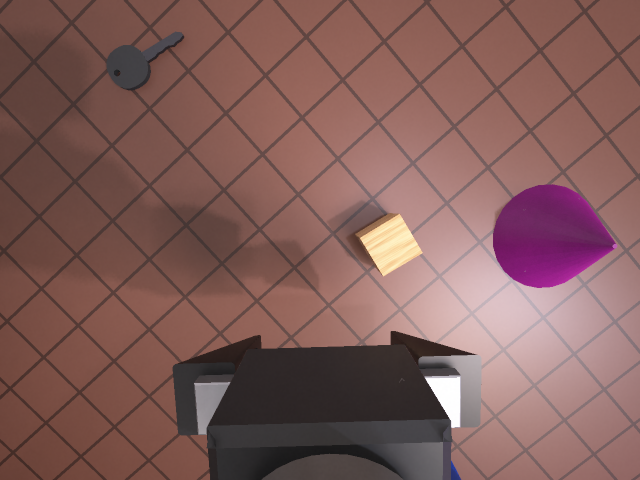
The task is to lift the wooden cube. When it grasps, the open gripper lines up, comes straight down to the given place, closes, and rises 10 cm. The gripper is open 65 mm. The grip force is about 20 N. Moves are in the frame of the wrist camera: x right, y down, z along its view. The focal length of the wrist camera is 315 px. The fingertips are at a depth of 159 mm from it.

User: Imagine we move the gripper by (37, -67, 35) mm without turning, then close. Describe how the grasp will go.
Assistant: It slips out as the fingers close.

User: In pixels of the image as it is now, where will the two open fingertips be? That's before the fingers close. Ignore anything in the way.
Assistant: (332, 215) and (438, 211)
